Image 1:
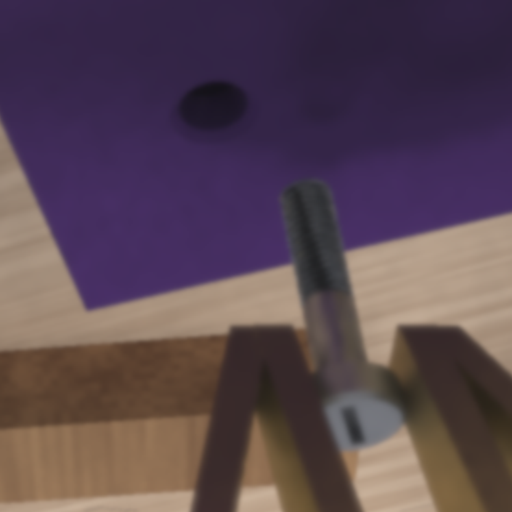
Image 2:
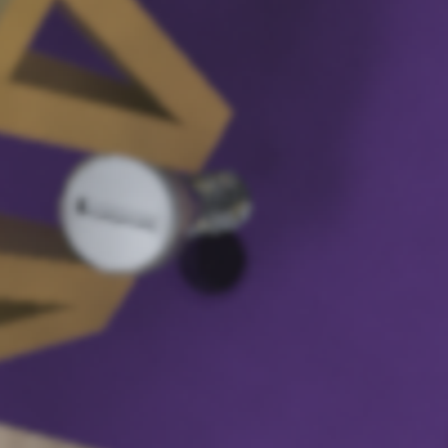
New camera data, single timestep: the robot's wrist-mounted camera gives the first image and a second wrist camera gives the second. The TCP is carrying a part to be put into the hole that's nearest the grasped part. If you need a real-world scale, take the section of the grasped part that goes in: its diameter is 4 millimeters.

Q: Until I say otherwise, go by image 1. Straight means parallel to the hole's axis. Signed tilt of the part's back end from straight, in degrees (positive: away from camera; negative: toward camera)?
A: +3°
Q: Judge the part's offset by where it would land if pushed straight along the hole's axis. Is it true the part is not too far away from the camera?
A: No
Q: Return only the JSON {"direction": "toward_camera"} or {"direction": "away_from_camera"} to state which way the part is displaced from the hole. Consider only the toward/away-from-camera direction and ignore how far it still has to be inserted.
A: {"direction": "away_from_camera"}
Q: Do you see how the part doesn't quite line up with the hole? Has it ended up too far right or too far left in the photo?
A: It's ended up too far right.
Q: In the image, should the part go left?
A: Yes
